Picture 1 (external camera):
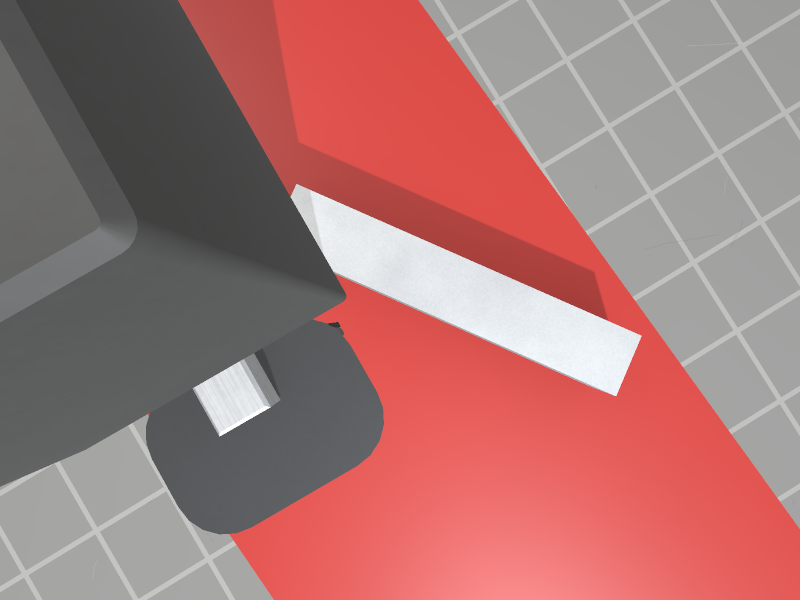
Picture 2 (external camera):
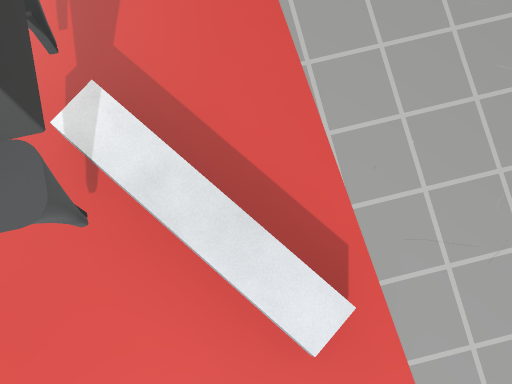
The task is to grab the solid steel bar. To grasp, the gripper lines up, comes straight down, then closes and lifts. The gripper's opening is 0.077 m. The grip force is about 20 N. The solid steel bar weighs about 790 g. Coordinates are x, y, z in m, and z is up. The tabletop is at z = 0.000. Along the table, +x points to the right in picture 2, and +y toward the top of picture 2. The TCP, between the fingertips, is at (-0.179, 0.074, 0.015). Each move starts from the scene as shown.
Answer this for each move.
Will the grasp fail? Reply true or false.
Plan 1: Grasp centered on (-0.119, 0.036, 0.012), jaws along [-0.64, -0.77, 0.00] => false
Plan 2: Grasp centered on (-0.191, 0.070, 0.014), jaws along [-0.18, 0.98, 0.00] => true
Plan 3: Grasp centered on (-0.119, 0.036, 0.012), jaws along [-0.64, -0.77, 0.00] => false
